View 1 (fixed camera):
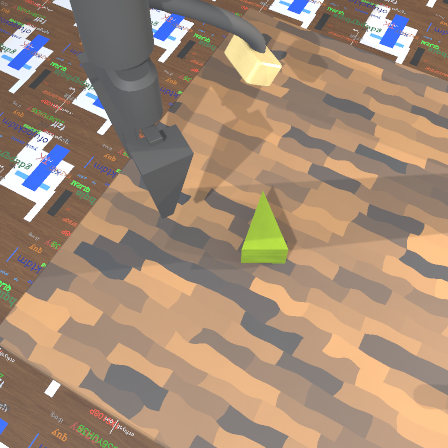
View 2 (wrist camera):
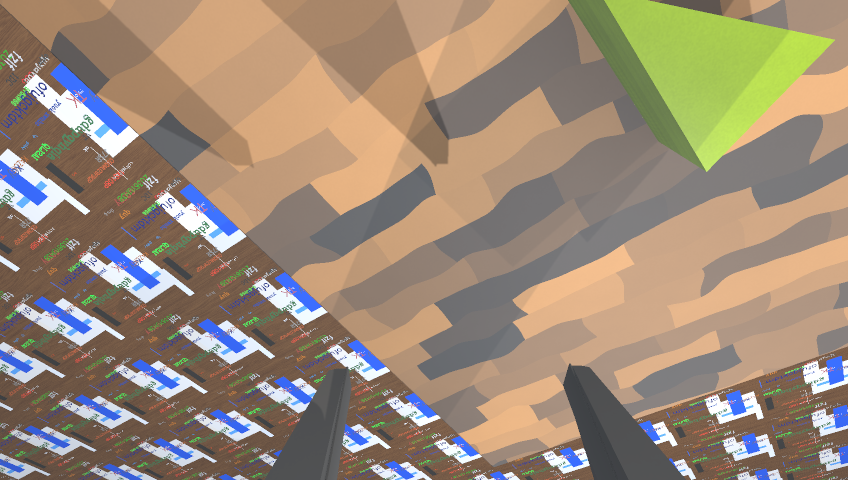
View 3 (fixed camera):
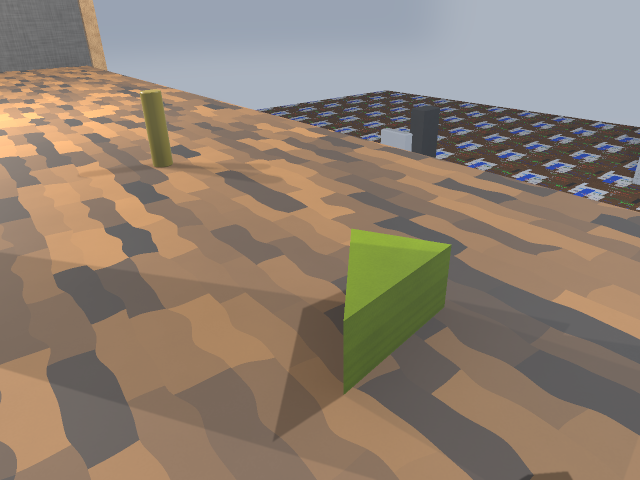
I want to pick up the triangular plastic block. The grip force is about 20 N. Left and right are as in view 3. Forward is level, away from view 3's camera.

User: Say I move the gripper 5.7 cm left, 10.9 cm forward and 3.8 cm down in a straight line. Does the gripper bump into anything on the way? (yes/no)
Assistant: no
